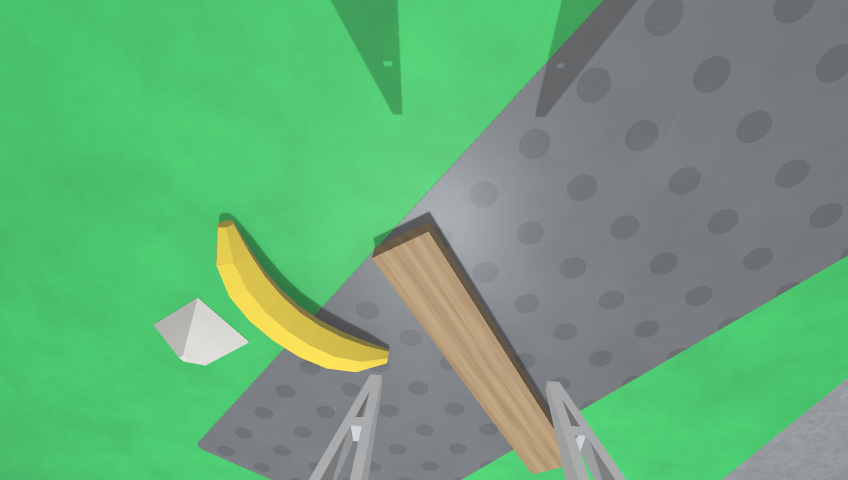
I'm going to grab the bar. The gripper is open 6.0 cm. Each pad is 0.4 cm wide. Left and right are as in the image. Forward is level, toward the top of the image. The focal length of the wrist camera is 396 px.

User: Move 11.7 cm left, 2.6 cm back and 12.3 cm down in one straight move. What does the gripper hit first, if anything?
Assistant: The banana

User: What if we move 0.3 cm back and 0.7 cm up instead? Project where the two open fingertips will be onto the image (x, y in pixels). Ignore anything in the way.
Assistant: [379, 398] and [549, 405]

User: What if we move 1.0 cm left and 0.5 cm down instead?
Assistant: [358, 367] and [517, 374]

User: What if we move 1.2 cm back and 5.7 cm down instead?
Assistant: [398, 304] and [517, 307]

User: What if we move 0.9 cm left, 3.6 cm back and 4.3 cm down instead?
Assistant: [379, 357] and [497, 361]

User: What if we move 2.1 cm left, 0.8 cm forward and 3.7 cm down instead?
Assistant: [345, 296] and [482, 300]

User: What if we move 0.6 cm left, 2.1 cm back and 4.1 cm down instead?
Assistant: [384, 338] and [508, 342]

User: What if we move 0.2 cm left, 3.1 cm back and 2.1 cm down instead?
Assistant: [387, 388] and [520, 394]
